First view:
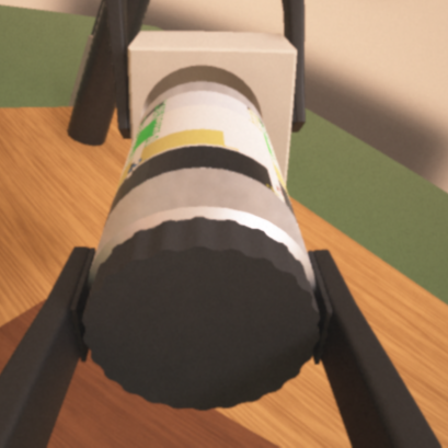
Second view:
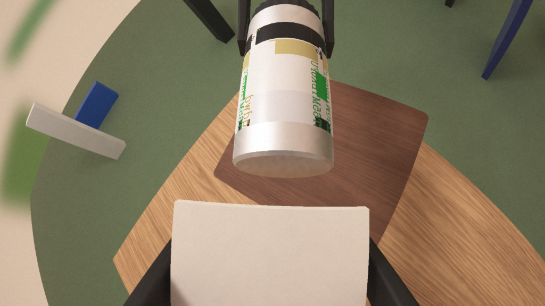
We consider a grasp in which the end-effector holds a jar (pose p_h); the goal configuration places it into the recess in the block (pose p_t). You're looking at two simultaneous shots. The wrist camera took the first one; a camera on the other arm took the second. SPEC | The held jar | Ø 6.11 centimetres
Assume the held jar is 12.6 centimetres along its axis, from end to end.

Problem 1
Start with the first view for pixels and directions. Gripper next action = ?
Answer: It's lined up and straight, so slide it straight in.
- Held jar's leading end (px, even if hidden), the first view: (201, 143)
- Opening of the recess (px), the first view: (201, 124)
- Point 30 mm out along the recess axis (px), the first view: (201, 147)
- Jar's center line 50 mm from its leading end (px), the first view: (201, 194)
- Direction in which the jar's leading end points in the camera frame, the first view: [0.01, -0.36, 0.93]
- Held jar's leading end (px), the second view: (283, 168)
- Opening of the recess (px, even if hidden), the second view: (281, 210)
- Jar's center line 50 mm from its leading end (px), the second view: (285, 96)
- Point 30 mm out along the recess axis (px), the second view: (283, 160)
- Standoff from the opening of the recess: 25.0 mm
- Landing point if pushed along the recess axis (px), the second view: (281, 210)
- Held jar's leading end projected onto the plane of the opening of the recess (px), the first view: (201, 124)
